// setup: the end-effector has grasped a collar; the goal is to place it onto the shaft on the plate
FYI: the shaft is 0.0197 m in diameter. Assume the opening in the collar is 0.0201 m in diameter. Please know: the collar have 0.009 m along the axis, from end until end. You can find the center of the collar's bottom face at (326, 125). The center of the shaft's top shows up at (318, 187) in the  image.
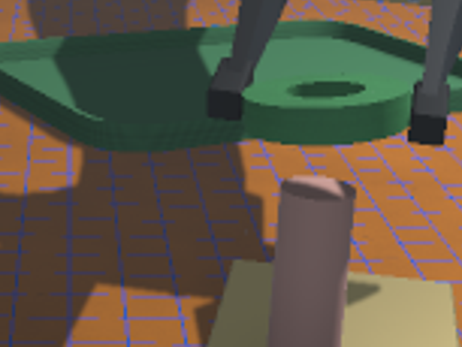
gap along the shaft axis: 18.7 mm
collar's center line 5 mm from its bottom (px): (325, 106)
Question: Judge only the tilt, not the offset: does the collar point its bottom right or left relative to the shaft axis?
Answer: right
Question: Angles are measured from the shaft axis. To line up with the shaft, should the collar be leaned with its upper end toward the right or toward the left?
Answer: Its upper end should be leaned toward the right.
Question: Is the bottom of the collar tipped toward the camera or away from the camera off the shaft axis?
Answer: toward
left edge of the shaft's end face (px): (280, 184)
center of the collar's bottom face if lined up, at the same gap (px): (324, 118)
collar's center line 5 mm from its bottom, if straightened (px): (328, 106)
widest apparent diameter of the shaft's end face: 76 px
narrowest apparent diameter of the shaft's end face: 24 px
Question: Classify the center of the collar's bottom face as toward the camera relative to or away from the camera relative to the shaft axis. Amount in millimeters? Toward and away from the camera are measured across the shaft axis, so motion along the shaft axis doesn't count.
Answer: Can't tell exactly from this view: probably between 16.0 mm toward and 5.0 mm toward. I'd look again from closer, or from another side.
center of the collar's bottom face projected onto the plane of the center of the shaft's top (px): (320, 196)
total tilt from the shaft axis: 7 deg
